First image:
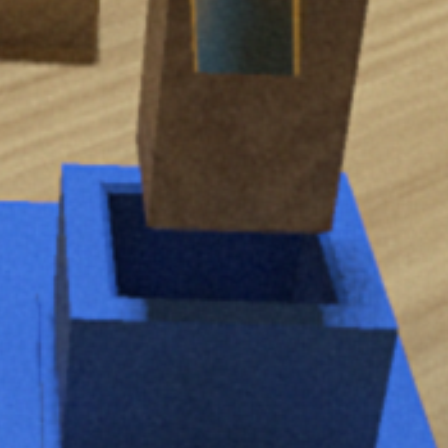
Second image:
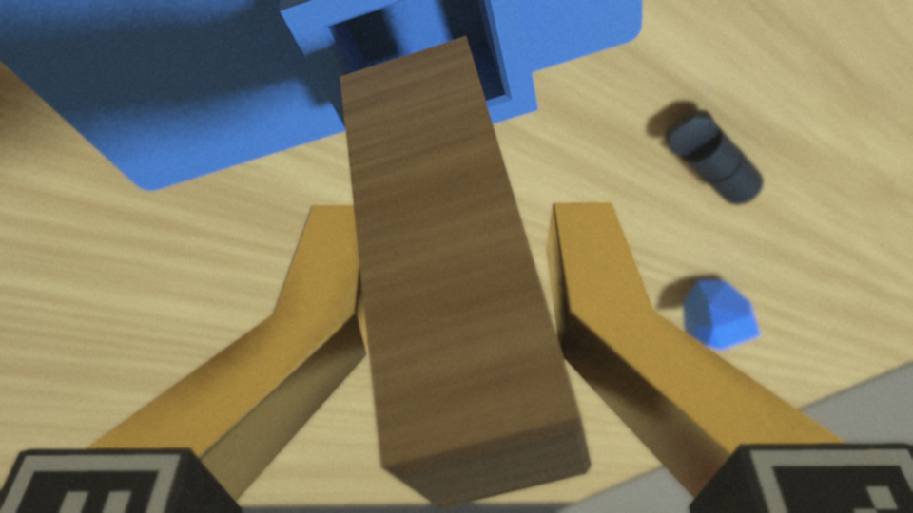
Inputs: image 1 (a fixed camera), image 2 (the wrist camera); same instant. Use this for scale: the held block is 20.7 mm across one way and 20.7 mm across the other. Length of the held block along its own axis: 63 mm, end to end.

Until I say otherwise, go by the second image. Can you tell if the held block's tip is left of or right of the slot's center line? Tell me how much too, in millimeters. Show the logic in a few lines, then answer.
Tip at (420, 100), slot at (425, 66)
Gap along the axis ≈ 7.9 mm
Pushed straight in, it lands at (413, 71)
Its miss has a component of 11.9 px left
Scale that way ≈ 5.62 px/mm
Offset = 11.9 / 5.62 = 2.1 mm
Answer: 2.1 mm left
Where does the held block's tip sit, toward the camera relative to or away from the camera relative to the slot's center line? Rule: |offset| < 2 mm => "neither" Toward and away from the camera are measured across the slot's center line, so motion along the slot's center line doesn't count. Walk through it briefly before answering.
The second image: tip at (420, 100), slot at (425, 66)
The first image: tip at (228, 191), slot at (218, 240)
Let g be the gap along the axis, d the offset away from the second image's camera, and s the offset to the right in the second image
s ≈ -2.1 mm
In the second image it looks 5.2 mm out along the axis: 0.62 g + 0.78 d + 0.01 s = 5.2
In the first image it looks 5.8 mm out along the axis: 0.87 g + 0.03 d + 0.49 s = 5.8
Solving: g = 7.8 mm, d = 0.5 mm
Answer: neither
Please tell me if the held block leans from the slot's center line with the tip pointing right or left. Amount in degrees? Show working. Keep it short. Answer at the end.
Tip at (420, 100)
50 mm back along its center line: (476, 366)
If it were straight, that would be at (476, 367)
The difference has a component of 0.1 px left
At about 8.01 px/mm, that's 0.1 / 8.01 = 0.0 mm
Its tail end leans asin(0.0 / 50) = 0° that way
Answer: 0°
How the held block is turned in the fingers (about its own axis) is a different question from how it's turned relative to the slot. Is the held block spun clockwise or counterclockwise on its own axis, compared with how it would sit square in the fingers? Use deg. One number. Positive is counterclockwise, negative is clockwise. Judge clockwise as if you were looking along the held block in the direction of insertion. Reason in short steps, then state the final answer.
Across its tip, its midline runs from (368, 117) to (472, 84)
Square in the fingers, that would run from (365, 107) to (474, 93)
So it's rolled about 13° counterclockwise
Answer: 13
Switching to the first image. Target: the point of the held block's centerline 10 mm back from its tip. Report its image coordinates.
(238, 114)
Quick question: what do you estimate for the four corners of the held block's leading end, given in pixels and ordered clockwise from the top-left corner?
(143, 152), (297, 156), (320, 234), (154, 229)
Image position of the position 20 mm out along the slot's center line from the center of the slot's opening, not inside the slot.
(236, 88)
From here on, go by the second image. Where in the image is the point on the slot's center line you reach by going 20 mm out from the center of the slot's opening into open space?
(443, 146)
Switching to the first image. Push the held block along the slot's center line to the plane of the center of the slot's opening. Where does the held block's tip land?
(221, 249)
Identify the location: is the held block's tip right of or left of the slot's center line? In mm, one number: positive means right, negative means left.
0.6
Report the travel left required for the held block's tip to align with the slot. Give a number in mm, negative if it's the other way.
0.6
